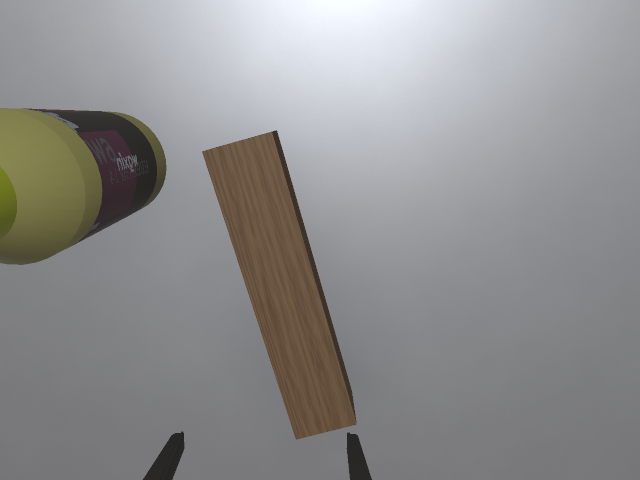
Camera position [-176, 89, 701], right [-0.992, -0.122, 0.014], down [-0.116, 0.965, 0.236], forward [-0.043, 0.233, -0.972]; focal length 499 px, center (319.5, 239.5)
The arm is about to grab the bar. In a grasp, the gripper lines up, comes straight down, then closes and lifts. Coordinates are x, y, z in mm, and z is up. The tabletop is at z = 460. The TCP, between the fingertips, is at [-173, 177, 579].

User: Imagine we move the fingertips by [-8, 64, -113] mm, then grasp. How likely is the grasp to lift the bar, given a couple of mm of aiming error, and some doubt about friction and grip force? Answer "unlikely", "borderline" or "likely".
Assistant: unlikely

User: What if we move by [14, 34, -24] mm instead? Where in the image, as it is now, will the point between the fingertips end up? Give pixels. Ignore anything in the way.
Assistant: [222, 478]

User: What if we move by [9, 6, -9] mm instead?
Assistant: [235, 435]
